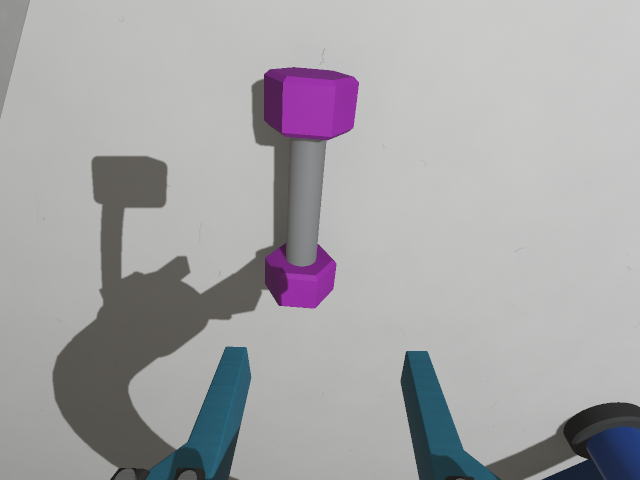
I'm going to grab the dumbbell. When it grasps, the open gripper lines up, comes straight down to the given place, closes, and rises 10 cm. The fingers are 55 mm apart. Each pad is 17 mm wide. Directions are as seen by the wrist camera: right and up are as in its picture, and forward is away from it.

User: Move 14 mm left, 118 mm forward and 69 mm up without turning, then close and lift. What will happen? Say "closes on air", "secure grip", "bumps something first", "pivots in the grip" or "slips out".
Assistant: slips out

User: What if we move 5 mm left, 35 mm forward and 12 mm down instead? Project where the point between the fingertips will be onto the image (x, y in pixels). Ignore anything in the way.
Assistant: (313, 364)

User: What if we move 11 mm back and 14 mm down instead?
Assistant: (326, 420)

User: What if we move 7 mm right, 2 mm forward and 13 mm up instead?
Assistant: (344, 326)

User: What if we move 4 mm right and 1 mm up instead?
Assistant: (337, 363)

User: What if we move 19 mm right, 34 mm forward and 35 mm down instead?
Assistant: (366, 416)

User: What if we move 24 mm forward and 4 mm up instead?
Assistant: (324, 335)

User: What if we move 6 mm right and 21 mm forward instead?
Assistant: (338, 347)
